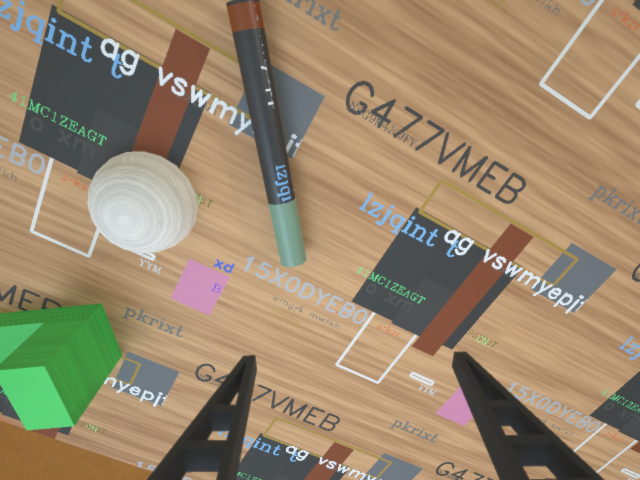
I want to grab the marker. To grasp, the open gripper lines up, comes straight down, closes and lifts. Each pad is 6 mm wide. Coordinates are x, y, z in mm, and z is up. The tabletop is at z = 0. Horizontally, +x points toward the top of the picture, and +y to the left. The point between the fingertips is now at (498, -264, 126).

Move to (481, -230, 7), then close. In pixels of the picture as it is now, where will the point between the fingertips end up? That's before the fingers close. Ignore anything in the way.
(281, 251)

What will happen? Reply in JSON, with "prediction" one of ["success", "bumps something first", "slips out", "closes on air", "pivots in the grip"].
{"prediction": "success"}

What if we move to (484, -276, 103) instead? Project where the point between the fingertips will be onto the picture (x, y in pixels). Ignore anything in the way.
(378, 349)

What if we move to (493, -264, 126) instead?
(353, 372)

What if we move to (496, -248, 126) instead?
(306, 365)

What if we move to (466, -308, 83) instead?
(441, 353)

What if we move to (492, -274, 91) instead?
(371, 314)

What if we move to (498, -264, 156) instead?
(364, 445)

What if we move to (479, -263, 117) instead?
(348, 386)

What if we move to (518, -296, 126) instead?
(463, 309)
